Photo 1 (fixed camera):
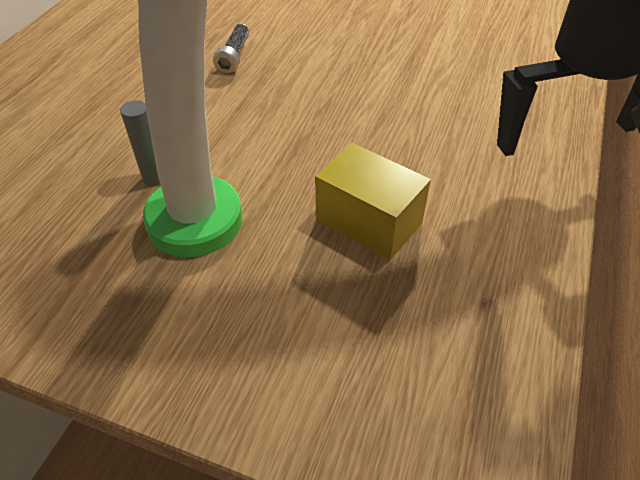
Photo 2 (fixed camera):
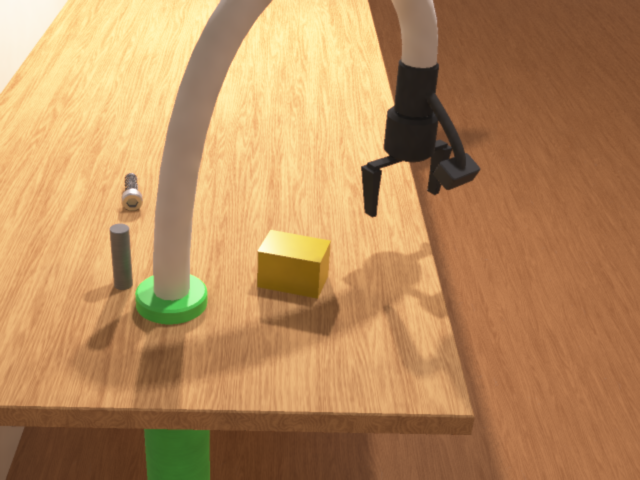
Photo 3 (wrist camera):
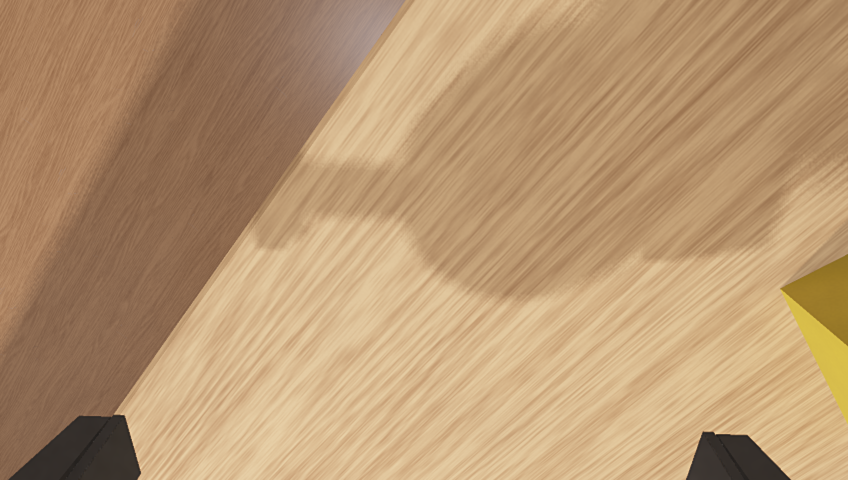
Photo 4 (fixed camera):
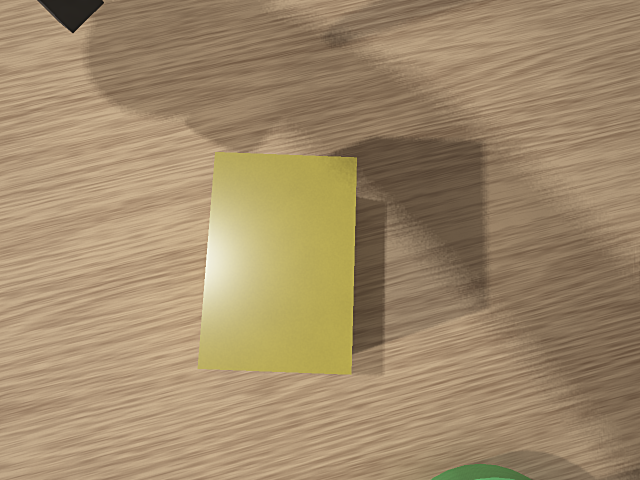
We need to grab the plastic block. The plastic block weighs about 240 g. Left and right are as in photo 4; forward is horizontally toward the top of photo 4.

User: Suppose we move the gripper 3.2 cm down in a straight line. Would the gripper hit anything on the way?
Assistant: No.
